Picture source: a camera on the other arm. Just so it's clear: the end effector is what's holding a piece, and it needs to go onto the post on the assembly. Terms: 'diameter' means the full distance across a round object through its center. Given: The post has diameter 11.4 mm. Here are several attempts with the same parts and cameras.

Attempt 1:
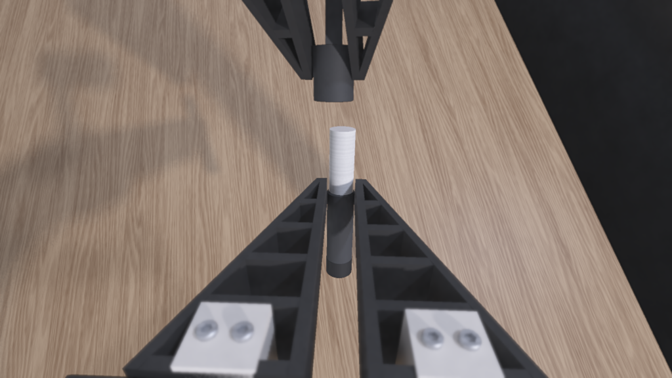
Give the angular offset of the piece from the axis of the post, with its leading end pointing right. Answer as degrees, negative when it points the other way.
0.8
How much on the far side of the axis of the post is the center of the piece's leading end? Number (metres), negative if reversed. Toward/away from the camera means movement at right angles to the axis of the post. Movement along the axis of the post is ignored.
0.0009
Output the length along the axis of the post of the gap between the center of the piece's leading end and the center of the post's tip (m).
0.0118 m

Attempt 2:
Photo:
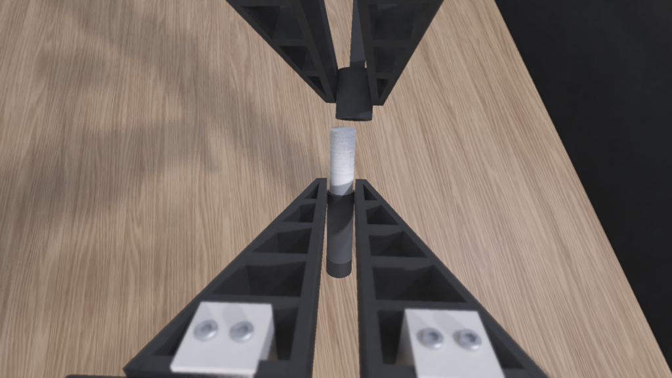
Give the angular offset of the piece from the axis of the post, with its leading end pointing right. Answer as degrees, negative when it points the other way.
-1.4
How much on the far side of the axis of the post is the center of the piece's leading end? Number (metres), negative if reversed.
0.0096
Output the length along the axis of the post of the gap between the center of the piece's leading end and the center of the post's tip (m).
0.0025 m

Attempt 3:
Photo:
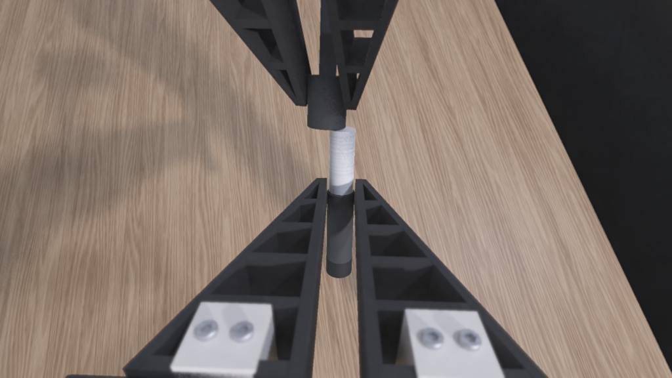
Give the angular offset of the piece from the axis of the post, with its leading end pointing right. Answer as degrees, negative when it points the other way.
-1.4
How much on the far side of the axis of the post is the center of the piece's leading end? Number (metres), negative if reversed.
0.0016
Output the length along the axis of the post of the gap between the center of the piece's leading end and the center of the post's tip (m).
0.0005 m

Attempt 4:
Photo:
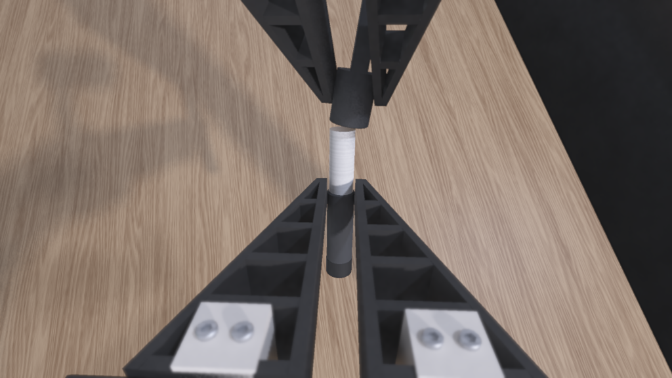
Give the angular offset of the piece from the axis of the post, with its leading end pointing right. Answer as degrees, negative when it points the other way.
-8.4
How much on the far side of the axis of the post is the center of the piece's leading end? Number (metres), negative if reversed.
-0.0015
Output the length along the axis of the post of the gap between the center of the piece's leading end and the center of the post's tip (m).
0.0029 m
